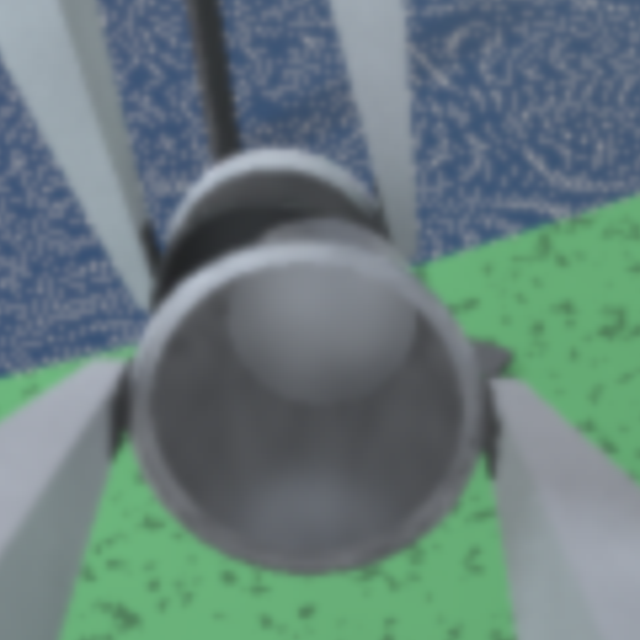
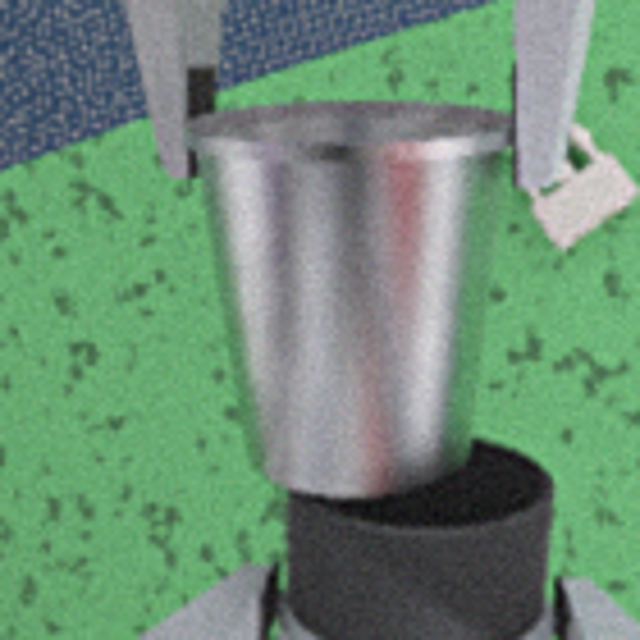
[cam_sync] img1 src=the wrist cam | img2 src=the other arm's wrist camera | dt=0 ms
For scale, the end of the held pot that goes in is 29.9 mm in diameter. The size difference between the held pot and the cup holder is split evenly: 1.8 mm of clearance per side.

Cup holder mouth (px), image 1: [265, 309]
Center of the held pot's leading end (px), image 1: [321, 315]
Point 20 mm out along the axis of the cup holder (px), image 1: [250, 359]
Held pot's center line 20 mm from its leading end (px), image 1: [314, 356]
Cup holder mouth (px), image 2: [420, 475]
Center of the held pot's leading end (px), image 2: [357, 444]
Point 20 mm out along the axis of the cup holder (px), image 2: [426, 330]
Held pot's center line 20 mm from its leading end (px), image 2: [354, 301]
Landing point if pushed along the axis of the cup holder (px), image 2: [357, 467]
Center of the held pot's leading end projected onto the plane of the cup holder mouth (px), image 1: [323, 308]
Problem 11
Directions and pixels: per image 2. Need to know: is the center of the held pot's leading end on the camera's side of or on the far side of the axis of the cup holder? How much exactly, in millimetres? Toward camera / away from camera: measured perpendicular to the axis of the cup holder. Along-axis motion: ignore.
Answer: 2.0 mm to the far side
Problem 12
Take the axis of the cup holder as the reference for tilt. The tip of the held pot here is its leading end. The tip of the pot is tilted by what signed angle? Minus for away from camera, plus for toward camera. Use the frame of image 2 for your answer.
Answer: -4°
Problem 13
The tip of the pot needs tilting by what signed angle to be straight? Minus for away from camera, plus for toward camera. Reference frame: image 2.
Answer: +4°
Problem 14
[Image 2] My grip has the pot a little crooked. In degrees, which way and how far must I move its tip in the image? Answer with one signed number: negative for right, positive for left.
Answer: 2°
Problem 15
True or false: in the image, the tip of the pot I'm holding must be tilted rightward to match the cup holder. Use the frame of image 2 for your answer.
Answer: False
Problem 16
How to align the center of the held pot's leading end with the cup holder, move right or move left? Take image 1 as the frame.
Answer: Left
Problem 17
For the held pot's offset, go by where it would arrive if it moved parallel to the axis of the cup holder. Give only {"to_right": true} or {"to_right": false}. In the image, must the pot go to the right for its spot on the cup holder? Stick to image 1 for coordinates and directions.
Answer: {"to_right": false}
